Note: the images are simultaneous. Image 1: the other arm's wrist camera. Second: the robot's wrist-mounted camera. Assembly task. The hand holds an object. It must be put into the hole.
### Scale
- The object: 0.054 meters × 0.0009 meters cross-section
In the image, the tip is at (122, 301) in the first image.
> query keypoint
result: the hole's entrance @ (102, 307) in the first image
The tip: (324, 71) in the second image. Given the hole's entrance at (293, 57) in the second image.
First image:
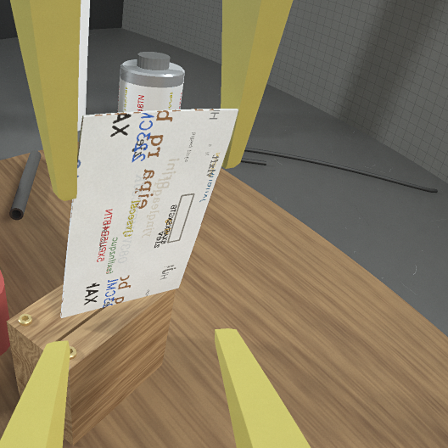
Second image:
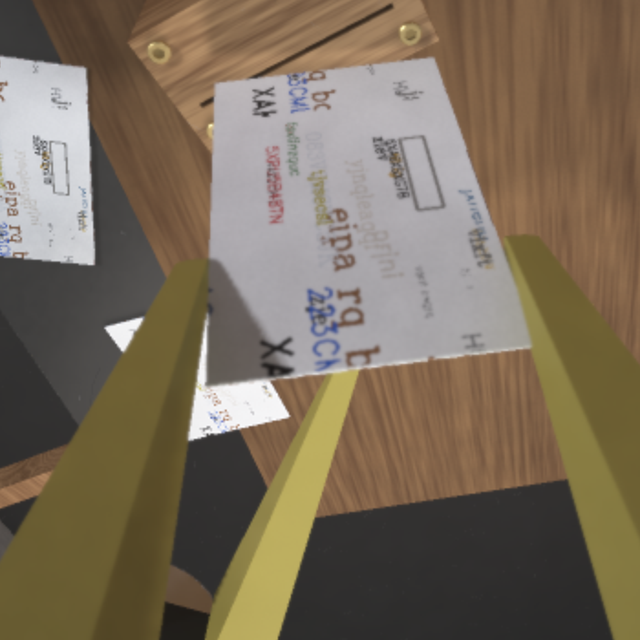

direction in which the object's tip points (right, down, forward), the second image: [-0.10, -0.71, 0.69]
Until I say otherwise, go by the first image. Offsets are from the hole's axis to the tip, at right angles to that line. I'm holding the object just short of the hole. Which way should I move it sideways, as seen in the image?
Left.
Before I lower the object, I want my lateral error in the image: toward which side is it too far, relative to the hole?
The right.
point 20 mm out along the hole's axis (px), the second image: (292, 96)
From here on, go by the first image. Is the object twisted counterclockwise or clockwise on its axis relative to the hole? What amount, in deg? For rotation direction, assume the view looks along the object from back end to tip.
23° clockwise
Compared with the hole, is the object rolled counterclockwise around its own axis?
no
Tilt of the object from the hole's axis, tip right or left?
left
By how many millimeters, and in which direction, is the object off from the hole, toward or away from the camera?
0.9 mm away from the camera
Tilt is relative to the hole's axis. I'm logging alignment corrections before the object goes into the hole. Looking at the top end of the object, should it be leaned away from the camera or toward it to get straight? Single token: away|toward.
away
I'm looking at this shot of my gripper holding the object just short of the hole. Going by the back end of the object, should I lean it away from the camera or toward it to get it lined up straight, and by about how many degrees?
Away from the camera, 5°
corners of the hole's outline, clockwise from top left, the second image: (201, 102), (388, 4), (391, 10), (205, 106)
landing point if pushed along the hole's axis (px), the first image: (122, 307)
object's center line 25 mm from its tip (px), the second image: (334, 134)
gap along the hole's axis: 3.2 mm
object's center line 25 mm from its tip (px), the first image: (133, 257)
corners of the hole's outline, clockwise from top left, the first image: (55, 340), (141, 277), (144, 279), (57, 342)
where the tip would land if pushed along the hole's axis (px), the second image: (324, 65)
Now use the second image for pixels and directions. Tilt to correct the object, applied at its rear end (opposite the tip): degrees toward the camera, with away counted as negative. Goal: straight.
7°
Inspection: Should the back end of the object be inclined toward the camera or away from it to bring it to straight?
The back end should be inclined 7° toward the camera.
